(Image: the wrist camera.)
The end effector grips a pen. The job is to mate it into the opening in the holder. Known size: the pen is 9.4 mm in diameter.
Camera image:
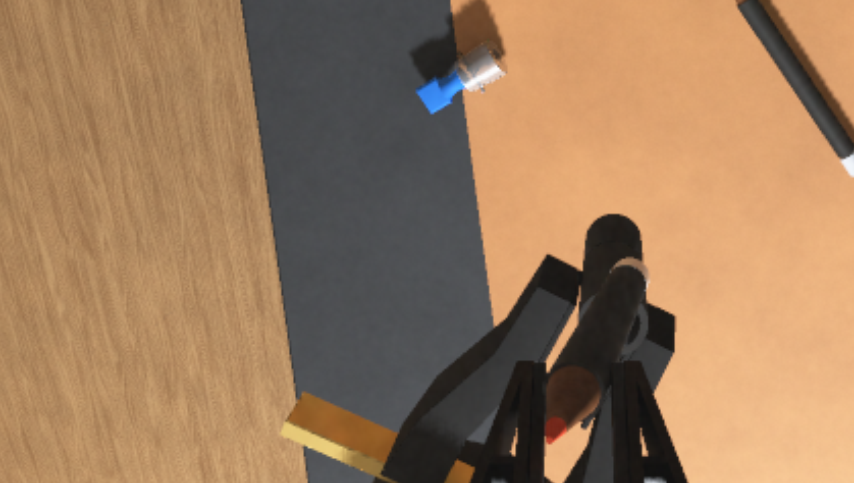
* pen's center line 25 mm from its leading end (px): [620, 296]
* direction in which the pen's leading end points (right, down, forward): [0.13, -0.27, 0.95]
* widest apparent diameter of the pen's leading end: 31 px
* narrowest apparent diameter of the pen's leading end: 30 px
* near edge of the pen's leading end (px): [630, 261]
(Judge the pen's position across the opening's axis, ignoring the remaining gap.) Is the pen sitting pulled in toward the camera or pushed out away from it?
Pulled in toward the camera, 12.9 mm.
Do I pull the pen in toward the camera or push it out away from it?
Push it out away from the camera, 12.9 mm.
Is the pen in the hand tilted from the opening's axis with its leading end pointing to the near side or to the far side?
far side
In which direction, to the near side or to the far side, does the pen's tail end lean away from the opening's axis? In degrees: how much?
8° to the near side
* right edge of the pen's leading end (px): [645, 276]
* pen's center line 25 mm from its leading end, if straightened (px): [631, 311]
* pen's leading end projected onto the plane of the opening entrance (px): [629, 273]
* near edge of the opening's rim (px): [612, 297]
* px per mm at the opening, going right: 4.1
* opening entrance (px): [612, 323]
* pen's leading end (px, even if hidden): [630, 276]
